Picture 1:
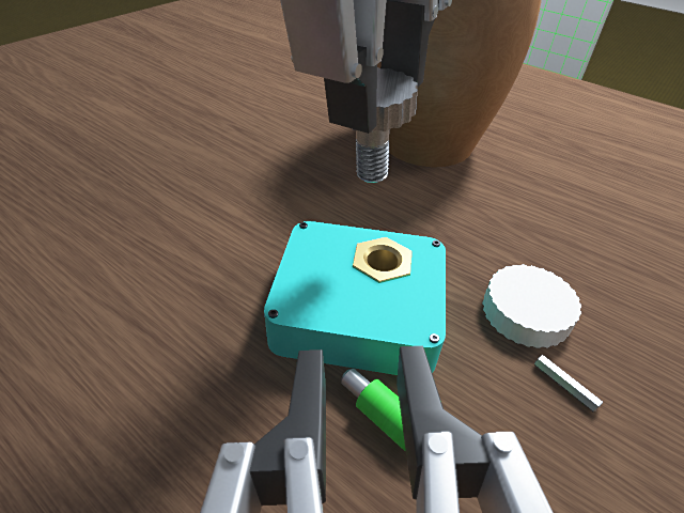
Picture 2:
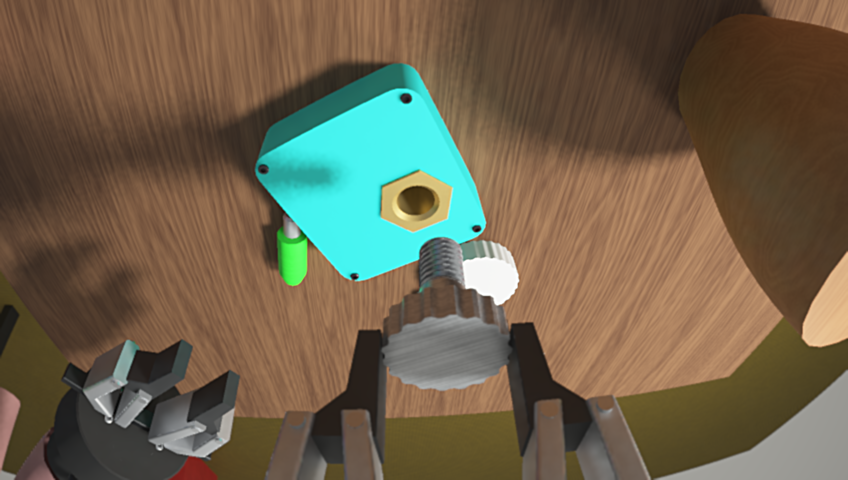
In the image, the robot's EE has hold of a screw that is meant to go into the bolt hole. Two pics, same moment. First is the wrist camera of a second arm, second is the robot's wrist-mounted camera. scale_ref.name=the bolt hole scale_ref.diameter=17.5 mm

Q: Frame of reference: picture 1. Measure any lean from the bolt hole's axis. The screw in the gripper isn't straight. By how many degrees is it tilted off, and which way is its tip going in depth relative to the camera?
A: 2°, tip away from the camera
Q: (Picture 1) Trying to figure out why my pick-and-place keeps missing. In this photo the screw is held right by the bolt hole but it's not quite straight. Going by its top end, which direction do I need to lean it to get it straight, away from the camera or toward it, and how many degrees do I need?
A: Away from the camera, 2°
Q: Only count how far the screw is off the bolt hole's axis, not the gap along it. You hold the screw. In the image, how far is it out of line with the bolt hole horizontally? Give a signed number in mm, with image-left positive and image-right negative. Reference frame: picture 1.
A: +10.9 mm
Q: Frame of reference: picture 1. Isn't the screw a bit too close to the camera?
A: No
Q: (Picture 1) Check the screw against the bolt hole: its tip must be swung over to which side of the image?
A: Left
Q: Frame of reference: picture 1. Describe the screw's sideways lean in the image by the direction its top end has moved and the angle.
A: Left, 4°
